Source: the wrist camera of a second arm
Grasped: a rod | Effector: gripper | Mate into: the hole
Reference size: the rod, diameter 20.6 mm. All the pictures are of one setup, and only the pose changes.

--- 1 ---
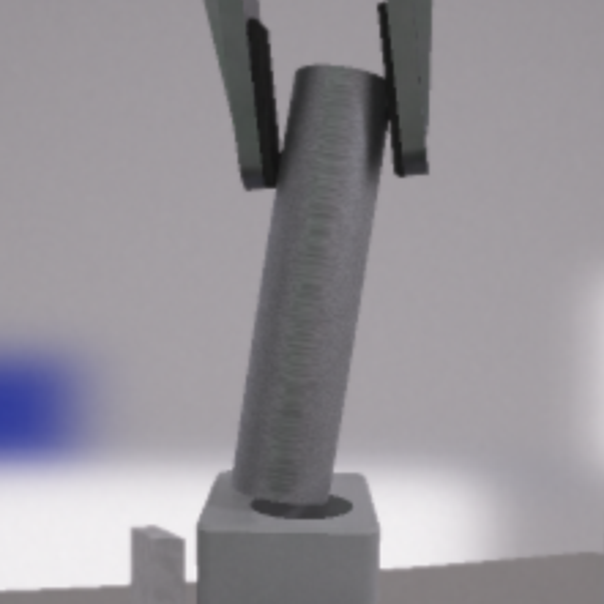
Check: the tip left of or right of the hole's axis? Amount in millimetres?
left, 4.6 mm

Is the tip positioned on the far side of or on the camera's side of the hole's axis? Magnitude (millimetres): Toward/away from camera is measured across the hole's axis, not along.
far side, 3.4 mm

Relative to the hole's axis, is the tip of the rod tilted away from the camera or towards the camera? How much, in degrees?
towards, 4°

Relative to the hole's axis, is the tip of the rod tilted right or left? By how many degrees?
left, 8°
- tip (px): (279, 492)
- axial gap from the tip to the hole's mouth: 1.7 mm

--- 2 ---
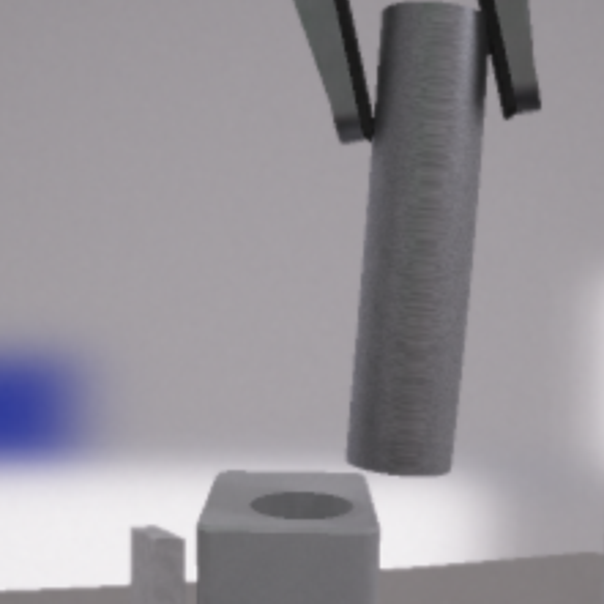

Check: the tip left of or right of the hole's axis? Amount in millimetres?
right, 18.9 mm

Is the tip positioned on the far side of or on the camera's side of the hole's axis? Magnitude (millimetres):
camera's side, 6.9 mm

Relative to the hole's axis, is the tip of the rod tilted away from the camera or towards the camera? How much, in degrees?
0°

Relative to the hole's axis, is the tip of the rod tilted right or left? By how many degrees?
left, 3°
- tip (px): (398, 464)
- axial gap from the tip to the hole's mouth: 10.7 mm

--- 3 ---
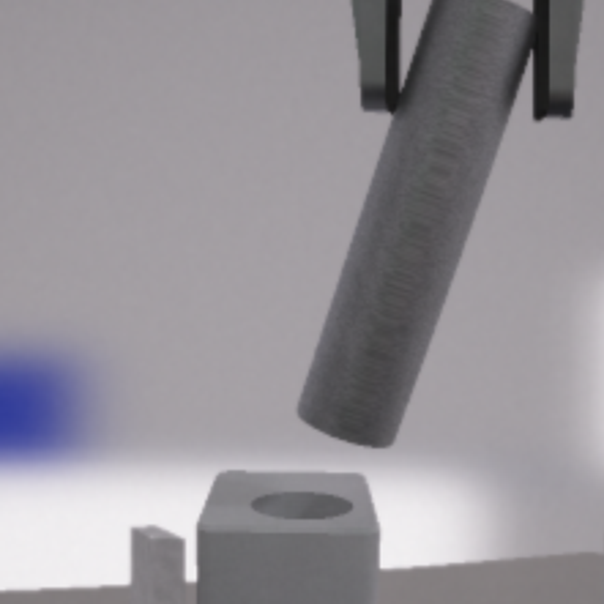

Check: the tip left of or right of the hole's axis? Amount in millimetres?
right, 8.4 mm

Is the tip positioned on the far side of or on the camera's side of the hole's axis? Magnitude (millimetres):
camera's side, 0.9 mm

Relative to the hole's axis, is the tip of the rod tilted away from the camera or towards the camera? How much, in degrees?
away, 7°

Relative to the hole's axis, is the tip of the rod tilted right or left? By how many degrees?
left, 17°
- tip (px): (345, 425)
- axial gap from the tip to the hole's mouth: 16.9 mm

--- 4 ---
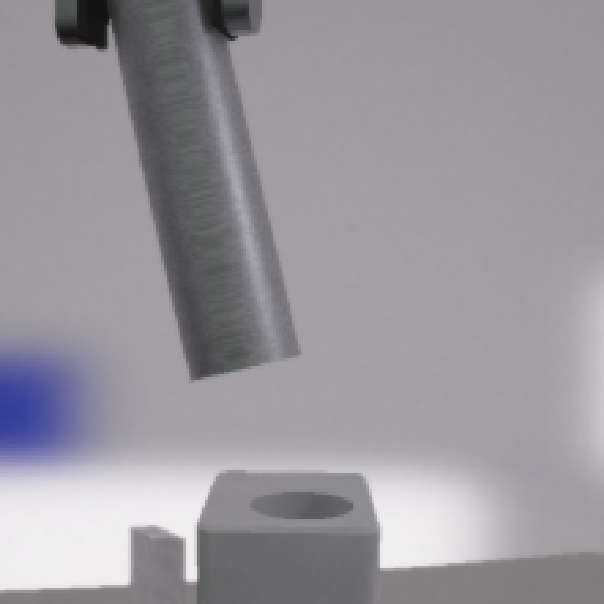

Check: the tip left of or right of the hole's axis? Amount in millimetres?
left, 11.1 mm

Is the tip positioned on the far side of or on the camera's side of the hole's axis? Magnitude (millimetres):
camera's side, 13.9 mm

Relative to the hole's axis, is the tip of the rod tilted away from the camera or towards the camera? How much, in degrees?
towards, 6°

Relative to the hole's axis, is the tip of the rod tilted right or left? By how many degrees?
right, 14°
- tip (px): (245, 367)
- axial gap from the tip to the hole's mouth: 29.6 mm

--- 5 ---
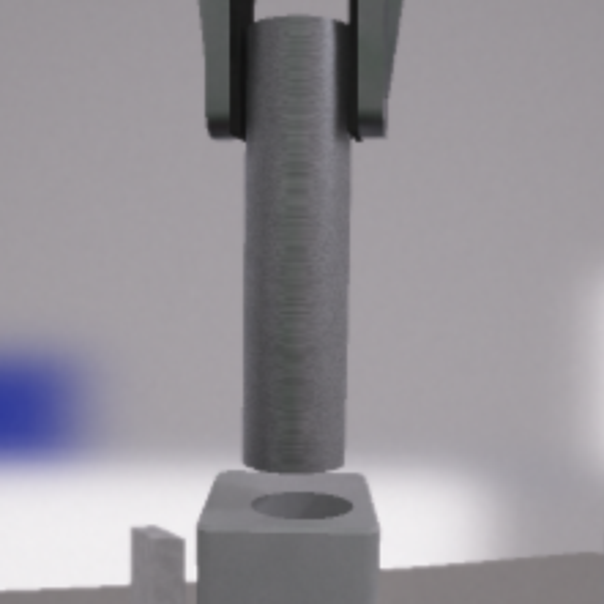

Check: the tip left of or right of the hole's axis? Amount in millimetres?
left, 1.8 mm

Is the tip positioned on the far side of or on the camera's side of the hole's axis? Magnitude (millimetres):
camera's side, 0.5 mm

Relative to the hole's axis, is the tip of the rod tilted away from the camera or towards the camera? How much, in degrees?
0°

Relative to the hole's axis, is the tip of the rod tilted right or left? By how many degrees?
0°
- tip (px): (293, 462)
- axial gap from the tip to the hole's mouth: 9.1 mm

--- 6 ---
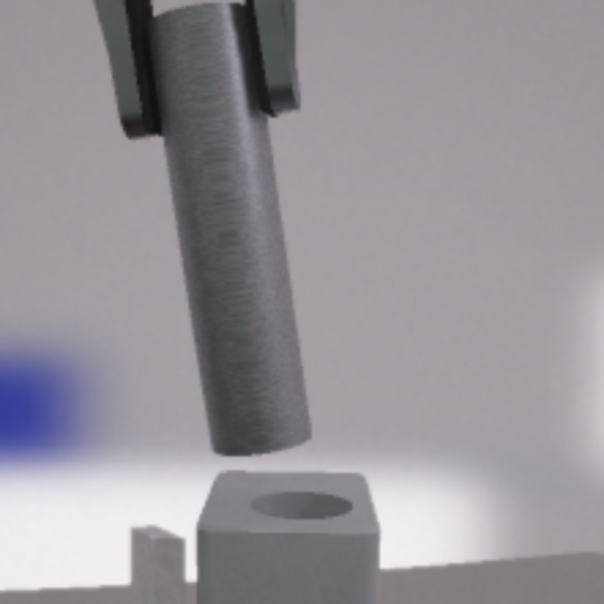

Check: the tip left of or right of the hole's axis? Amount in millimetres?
left, 8.3 mm

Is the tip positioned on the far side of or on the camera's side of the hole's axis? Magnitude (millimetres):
far side, 2.2 mm

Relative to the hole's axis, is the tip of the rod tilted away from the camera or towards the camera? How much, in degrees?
away, 2°

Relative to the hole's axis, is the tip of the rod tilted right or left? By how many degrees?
right, 9°
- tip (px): (261, 442)
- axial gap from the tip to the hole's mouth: 12.6 mm

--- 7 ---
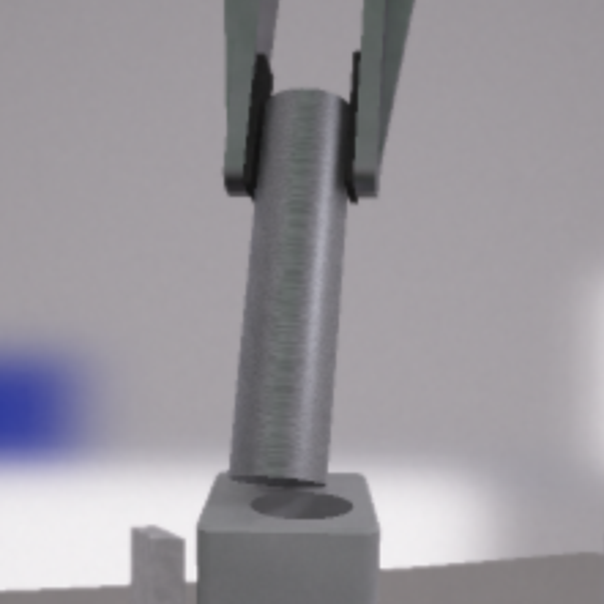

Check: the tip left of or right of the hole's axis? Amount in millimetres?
left, 5.1 mm

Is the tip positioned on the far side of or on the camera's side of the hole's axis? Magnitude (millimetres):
far side, 4.2 mm

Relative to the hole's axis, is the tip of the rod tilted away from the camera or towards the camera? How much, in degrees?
towards, 20°

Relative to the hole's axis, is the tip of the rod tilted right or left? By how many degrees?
left, 4°
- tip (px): (277, 482)
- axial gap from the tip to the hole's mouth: 3.7 mm
